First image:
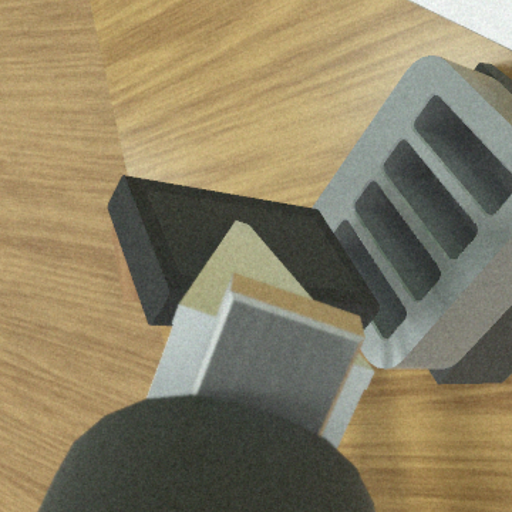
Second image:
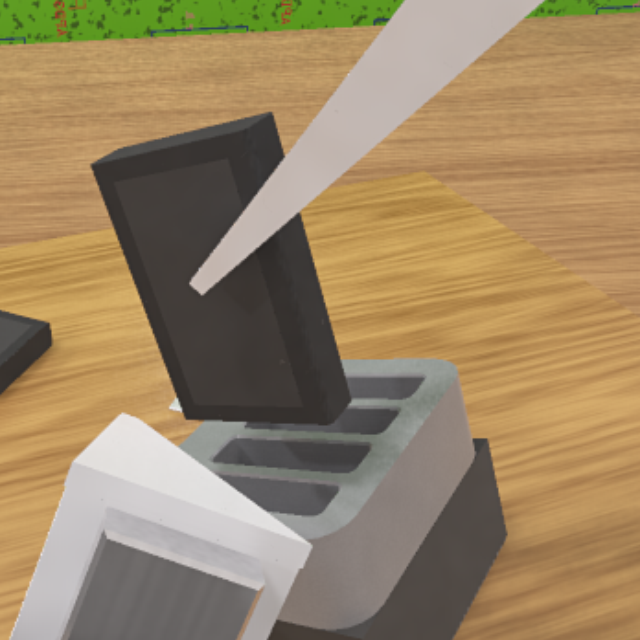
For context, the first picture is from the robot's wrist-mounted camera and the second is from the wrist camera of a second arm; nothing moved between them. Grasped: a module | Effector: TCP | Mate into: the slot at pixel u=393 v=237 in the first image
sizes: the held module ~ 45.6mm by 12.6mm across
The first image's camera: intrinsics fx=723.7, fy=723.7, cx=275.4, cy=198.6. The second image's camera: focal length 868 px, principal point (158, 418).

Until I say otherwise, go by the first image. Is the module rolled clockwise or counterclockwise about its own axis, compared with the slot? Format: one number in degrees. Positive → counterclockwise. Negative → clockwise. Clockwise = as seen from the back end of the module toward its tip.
1
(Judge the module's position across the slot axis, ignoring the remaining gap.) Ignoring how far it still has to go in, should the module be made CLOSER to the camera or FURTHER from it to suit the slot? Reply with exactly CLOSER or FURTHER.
CLOSER
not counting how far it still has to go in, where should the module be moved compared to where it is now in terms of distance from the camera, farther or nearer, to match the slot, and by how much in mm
nearer, 2.3 mm
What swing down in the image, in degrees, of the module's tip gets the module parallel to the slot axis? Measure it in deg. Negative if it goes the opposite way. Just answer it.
0
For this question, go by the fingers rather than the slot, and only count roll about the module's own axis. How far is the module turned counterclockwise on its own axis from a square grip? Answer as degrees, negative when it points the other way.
-17
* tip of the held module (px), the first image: (337, 268)
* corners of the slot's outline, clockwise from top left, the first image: (371, 177), (441, 273), (416, 303), (351, 206)
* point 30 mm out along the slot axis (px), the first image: (325, 226)
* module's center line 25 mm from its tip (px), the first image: (275, 261)
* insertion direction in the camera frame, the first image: [0.79, 0.14, 0.60]
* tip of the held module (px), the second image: (264, 409)
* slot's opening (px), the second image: (286, 452)
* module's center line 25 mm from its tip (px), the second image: (235, 323)
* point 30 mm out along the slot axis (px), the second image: (256, 358)
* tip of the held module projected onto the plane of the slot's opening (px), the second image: (286, 476)
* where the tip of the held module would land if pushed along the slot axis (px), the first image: (383, 273)
